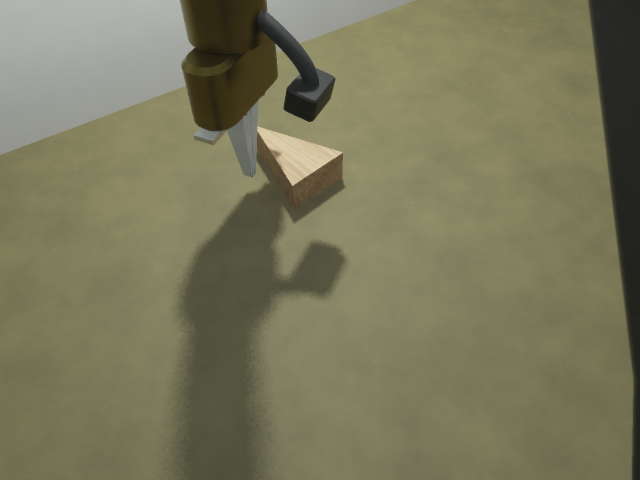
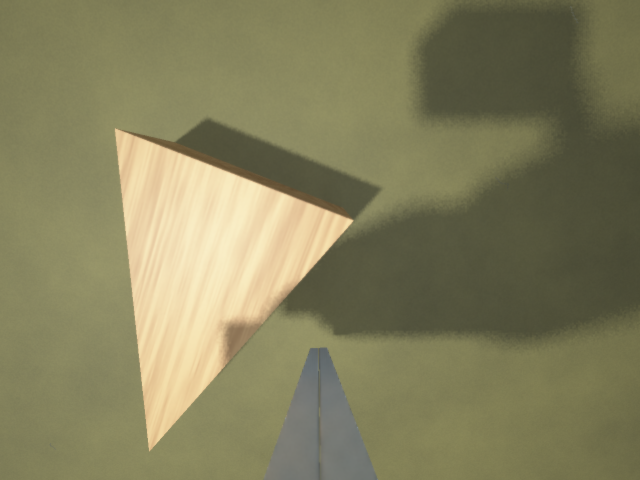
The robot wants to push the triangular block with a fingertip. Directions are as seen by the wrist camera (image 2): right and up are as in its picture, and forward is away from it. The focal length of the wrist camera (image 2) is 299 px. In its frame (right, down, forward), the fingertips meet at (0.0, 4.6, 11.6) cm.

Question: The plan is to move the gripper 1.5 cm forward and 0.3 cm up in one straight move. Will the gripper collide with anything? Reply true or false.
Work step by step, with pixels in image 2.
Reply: Path of the gripper's tip: (318, 359) to (318, 337)
Height above the table: 2.2 cm to 0.6 cm
Nothing is in the way.
Answer: false
